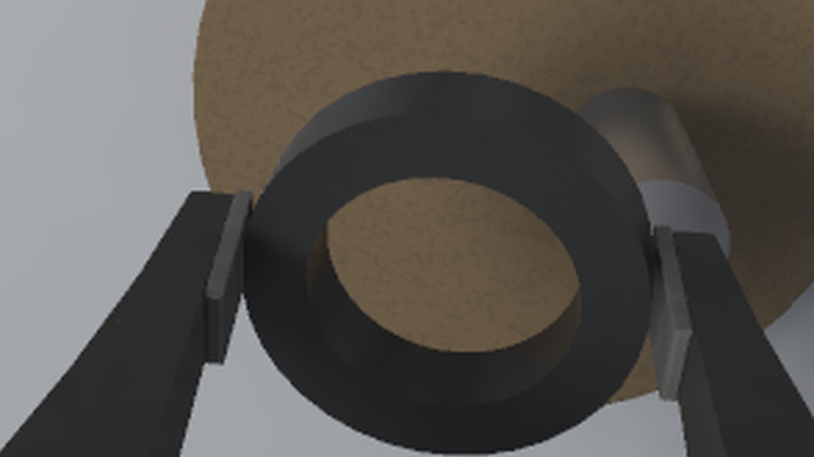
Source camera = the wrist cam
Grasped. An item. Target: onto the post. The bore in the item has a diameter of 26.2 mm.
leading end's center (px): [455, 246]
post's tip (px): [657, 248]
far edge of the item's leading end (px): [489, 399]
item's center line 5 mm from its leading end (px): [448, 273]
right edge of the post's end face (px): [729, 235]
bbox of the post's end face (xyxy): [584, 180, 729, 313]
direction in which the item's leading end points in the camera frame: [0.14, -0.29, 0.95]
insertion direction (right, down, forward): [0.01, -0.16, 0.99]
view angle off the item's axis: 33 degrees
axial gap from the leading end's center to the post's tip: 15.5 mm
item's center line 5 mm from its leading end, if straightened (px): [455, 268]
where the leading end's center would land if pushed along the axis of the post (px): [456, 189]
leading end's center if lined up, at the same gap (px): [676, 309]
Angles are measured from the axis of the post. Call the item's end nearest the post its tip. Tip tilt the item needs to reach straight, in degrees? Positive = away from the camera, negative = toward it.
+6°
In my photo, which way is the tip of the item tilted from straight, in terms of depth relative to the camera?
Toward the camera
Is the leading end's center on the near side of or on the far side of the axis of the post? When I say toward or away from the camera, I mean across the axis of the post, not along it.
near side
